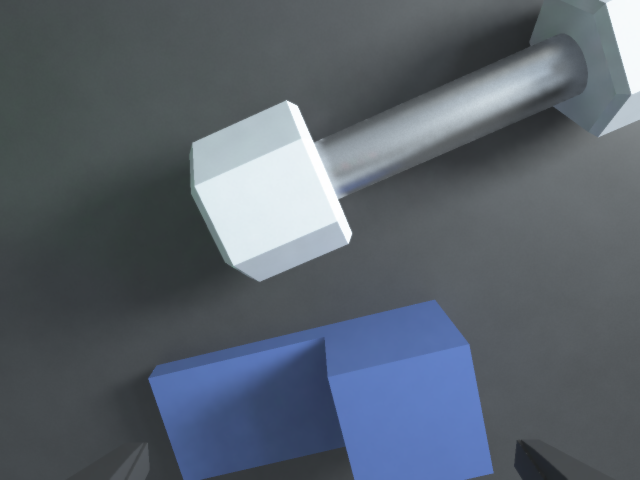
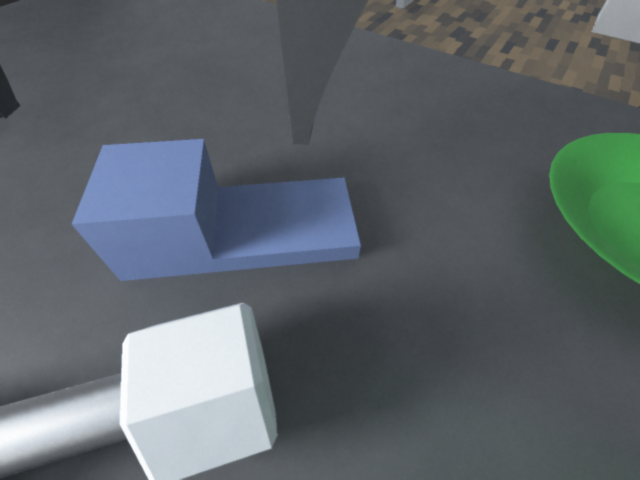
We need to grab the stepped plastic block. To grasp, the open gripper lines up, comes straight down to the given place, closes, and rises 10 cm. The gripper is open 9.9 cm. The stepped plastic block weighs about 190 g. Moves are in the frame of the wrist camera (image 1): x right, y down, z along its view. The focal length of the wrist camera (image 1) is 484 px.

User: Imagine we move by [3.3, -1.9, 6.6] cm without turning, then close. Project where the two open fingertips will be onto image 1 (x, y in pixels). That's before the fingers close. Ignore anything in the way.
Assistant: [289, 335] and [530, 334]

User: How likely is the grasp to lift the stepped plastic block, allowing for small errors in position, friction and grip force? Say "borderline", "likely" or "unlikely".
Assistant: unlikely
